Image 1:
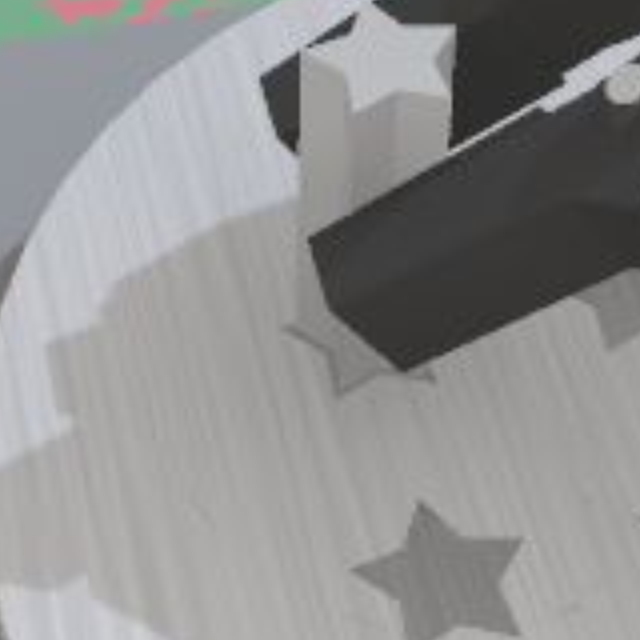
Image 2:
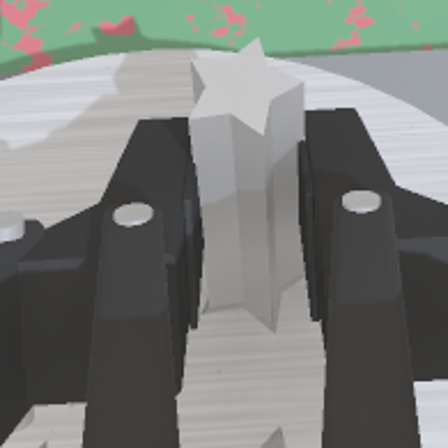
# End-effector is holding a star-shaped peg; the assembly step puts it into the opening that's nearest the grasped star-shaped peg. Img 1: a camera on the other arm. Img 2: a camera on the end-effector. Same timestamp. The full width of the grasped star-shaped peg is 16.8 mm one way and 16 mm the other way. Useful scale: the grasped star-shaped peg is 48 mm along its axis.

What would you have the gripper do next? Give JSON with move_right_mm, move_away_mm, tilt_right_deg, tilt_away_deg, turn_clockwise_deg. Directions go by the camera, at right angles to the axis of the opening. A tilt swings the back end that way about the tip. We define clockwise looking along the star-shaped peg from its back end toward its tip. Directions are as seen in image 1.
{"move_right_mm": 0.0, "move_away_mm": 0.0, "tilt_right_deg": 0, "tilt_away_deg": 0, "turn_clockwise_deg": 0}
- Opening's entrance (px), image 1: (368, 335)
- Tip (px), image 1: (368, 334)
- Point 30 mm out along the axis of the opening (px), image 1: (377, 171)
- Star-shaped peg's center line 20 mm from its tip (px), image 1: (375, 227)
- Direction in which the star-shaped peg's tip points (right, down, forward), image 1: [0.04, 0.67, 0.74]
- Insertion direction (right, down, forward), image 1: [0.05, 0.67, 0.74]
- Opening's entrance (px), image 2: (252, 273)
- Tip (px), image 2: (252, 273)
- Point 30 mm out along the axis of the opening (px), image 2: (245, 163)
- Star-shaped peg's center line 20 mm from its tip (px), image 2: (248, 203)
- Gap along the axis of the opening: 0 mm
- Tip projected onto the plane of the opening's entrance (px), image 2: (252, 273)
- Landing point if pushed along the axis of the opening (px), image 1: (368, 335)
